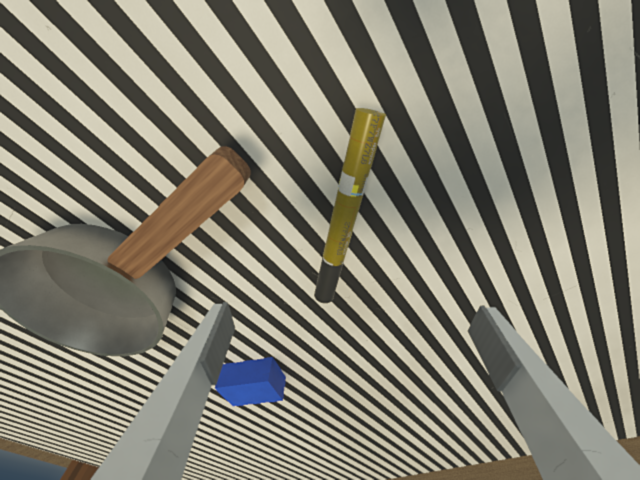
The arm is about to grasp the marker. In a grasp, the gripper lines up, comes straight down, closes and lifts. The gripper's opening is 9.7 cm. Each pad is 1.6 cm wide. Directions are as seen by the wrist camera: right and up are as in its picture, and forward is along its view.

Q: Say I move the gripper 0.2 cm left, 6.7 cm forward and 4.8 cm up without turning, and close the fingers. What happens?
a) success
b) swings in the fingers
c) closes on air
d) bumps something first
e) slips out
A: a

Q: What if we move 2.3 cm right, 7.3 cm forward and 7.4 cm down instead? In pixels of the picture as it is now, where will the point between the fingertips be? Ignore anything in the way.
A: (371, 394)

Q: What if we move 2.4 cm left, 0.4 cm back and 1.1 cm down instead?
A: (290, 347)

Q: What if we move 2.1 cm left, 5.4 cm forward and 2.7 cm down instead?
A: (306, 335)

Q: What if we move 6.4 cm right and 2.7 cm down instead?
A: (509, 384)
